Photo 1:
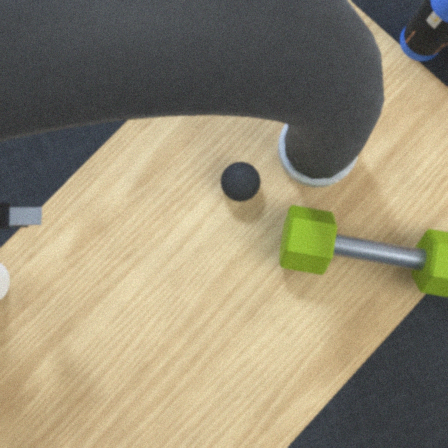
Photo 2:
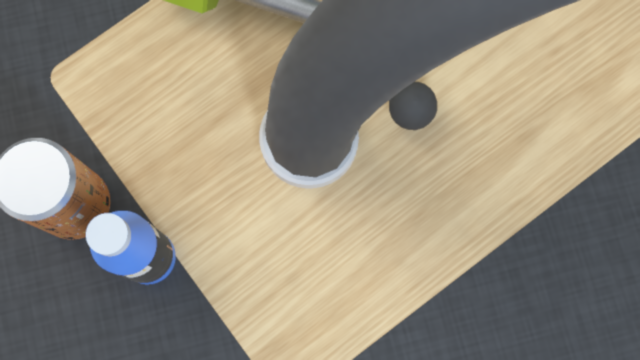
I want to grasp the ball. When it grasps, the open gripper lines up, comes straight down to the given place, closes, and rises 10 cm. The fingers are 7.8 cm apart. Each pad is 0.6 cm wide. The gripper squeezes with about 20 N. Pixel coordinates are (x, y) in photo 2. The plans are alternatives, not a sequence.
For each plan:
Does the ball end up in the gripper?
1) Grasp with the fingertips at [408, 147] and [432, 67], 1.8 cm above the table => Yes
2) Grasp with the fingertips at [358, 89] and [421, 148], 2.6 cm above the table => No
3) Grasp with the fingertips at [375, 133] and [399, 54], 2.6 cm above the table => No
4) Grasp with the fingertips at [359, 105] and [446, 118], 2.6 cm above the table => Yes
